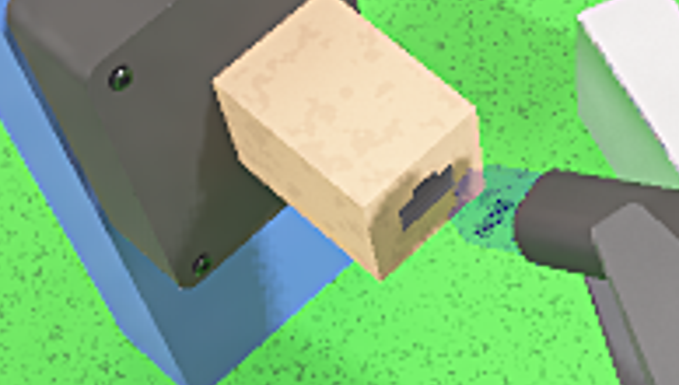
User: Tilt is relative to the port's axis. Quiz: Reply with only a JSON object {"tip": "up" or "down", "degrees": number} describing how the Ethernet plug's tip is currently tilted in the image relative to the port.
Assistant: {"tip": "down", "degrees": 20.0}

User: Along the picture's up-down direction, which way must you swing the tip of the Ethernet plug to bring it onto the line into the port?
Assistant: Upward

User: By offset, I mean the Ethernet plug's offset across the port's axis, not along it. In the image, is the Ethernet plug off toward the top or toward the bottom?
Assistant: Top

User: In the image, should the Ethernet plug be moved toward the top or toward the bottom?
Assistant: Bottom

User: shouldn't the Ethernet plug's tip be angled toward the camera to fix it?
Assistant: yes

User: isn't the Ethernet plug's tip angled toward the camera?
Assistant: no

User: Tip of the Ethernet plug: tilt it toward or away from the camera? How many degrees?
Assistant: Toward, 23.9°
